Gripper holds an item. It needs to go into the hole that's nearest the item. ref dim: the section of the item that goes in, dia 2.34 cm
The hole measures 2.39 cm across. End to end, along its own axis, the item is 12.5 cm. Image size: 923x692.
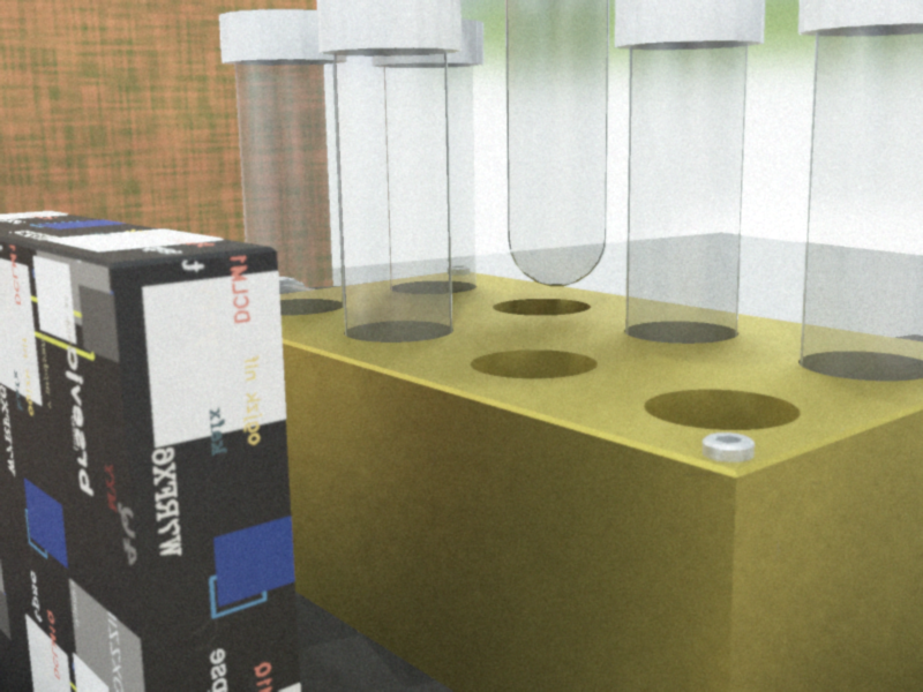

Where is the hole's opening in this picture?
(541, 306)
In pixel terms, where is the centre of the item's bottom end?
(556, 285)
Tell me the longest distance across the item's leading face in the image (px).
19 px
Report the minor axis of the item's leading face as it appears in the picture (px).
3 px
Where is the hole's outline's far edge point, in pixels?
(542, 298)
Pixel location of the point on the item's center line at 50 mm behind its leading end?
(557, 69)
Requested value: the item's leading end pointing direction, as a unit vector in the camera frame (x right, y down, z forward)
[0.02, 0.98, 0.20]
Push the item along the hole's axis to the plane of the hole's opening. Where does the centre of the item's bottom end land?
(556, 309)
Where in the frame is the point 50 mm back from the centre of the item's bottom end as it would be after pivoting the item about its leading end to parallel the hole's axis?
(557, 69)
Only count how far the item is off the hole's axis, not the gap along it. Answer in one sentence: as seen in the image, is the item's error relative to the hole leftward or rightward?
Its error is rightward.
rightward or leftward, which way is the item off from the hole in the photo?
rightward
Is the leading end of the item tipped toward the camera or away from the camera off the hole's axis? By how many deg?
0 deg
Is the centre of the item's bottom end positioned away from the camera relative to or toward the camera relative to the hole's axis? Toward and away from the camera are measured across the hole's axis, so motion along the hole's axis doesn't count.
Toward
